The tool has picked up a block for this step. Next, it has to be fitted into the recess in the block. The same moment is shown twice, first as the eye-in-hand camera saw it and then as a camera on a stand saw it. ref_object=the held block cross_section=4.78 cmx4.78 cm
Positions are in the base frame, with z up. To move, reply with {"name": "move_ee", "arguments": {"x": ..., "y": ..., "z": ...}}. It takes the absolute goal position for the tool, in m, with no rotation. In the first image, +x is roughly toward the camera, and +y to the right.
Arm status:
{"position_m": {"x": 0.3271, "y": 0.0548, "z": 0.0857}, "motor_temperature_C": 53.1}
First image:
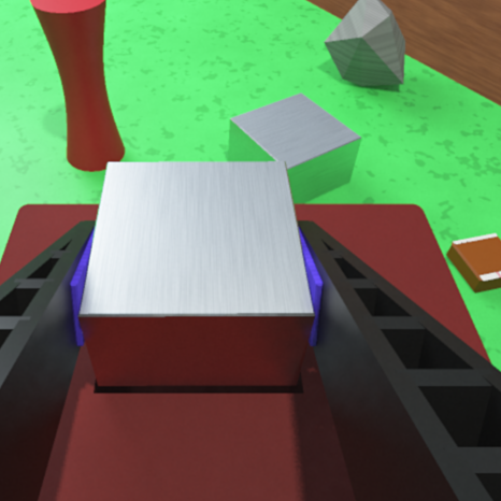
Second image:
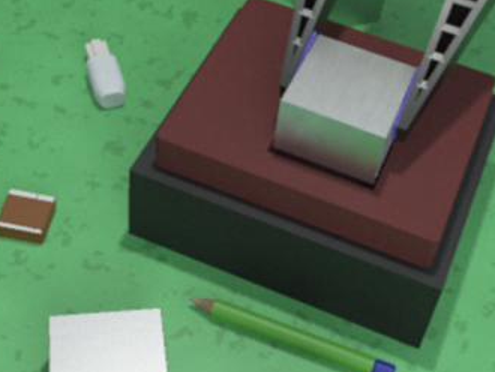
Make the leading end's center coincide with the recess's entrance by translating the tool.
{"name": "move_ee", "arguments": {"x": 0.3265, "y": 0.0551, "z": 0.0841}}
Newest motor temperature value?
53.1 C
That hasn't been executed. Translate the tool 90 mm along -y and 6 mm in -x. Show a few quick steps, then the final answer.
Now at {"x": 0.3271, "y": 0.0548, "z": 0.0857}
Move by {"x": -0.0060, "y": -0.0900, "z": 0.0000}
x: 0.3271 - 0.0060 = 0.3211
y: 0.0548 - 0.0900 = -0.0352
z: 0.0857 + 0.0000 = 0.0857
=> {"name": "move_ee", "arguments": {"x": 0.3211, "y": -0.0352, "z": 0.0857}}
